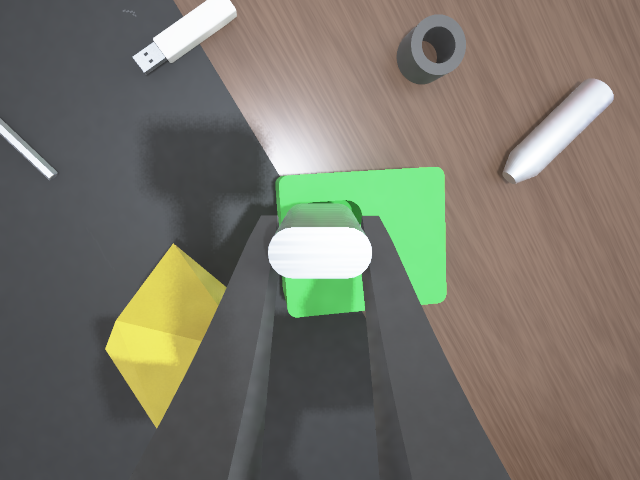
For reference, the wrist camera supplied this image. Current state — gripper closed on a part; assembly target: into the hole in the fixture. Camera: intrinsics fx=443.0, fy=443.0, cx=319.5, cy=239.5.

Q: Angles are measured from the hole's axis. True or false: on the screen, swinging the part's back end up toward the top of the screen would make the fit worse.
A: False
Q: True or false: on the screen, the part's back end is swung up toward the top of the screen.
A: False
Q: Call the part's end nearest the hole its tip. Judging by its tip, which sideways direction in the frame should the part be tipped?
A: Left
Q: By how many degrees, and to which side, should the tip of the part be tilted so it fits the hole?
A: 8.1° to the left
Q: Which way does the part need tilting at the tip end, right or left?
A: Left
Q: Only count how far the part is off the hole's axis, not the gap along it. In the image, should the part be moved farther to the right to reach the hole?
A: Yes
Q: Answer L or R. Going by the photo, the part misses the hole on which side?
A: L
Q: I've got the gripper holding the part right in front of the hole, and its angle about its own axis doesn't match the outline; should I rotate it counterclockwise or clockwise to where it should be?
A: Rotate it 3.2° counterclockwise.
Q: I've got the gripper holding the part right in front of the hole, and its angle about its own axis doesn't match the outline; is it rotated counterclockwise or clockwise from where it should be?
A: It's rotated 3.2° clockwise from where it should be.
